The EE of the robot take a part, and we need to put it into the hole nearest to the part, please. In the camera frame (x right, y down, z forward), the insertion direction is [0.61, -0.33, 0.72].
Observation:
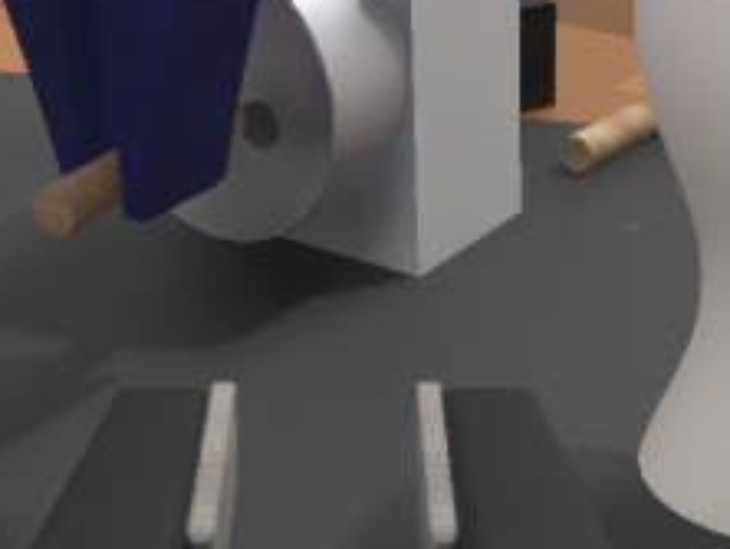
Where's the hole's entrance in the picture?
(258, 125)
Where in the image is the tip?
(226, 115)
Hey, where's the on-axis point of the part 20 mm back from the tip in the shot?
(131, 168)
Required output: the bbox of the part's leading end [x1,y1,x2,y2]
[207, 93, 245, 137]
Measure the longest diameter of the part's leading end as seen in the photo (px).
46
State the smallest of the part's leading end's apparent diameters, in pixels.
35
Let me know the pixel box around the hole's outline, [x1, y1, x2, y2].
[238, 99, 279, 150]
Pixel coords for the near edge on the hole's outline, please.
(275, 117)
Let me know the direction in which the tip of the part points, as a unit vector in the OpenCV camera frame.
[0.52, -0.35, 0.78]
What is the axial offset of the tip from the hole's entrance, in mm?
6
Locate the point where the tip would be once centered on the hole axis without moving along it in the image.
(231, 138)
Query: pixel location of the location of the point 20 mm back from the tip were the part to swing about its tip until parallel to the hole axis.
(117, 165)
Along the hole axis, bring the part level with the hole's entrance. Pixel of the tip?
(253, 102)
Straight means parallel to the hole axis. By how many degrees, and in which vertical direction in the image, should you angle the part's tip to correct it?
3° down
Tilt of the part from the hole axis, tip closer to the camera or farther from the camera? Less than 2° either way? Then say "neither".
farther
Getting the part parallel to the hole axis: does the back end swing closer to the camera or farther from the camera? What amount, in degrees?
5° farther
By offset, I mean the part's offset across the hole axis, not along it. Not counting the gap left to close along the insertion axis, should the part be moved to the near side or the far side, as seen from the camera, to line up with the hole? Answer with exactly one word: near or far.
far
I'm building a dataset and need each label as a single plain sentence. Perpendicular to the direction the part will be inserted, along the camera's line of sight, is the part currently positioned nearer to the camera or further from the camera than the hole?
It is positioned nearer to the camera.
